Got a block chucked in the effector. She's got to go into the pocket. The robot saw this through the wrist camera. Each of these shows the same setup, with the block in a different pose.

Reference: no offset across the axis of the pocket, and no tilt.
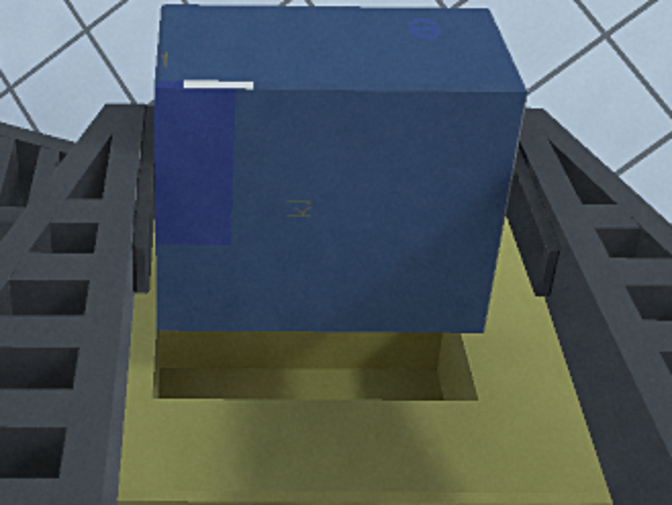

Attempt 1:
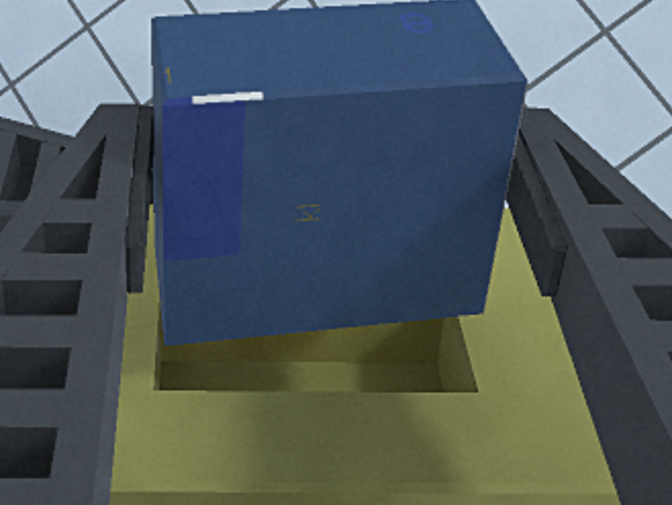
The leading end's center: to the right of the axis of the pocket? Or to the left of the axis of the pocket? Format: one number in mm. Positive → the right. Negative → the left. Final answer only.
-0.2

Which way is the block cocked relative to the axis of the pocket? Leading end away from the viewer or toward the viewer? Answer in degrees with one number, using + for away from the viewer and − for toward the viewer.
1

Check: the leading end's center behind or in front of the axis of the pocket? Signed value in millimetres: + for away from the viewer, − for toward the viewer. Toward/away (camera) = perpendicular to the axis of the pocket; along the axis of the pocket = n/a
-0.4
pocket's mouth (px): (310, 333)
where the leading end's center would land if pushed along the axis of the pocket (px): (308, 336)

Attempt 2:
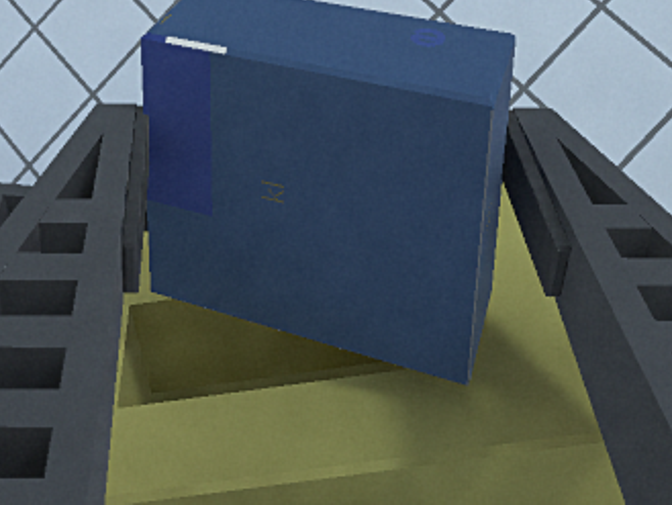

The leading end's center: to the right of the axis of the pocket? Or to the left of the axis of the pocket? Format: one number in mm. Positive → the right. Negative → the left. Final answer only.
6.1

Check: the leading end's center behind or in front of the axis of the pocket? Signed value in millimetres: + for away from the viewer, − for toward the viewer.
-1.3
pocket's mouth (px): (278, 332)
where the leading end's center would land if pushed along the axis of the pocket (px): (326, 330)
